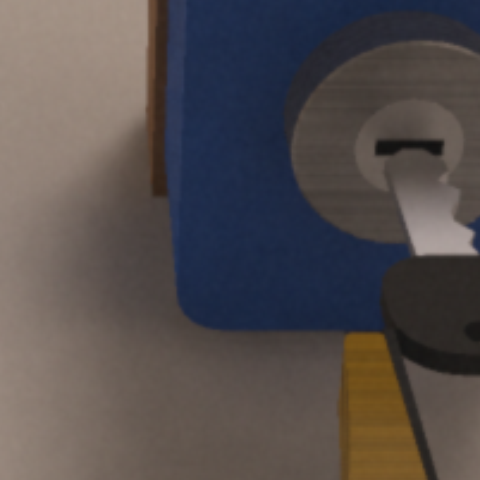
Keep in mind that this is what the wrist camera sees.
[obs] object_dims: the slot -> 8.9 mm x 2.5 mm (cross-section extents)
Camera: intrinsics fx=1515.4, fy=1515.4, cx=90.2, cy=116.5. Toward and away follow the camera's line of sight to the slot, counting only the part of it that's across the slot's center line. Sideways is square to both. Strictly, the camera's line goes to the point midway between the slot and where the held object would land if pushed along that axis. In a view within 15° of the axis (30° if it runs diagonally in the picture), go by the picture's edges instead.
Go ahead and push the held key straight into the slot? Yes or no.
Yes. It's lined up and straight, so guide it straight in.
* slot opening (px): (409, 147)
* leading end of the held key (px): (411, 155)
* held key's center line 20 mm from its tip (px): (443, 240)
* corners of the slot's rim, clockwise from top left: (375, 138), (444, 138), (442, 155), (374, 155)
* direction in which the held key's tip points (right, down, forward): [0.00, -0.48, 0.88]
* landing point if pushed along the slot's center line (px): (409, 148)
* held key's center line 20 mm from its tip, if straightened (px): (443, 240)
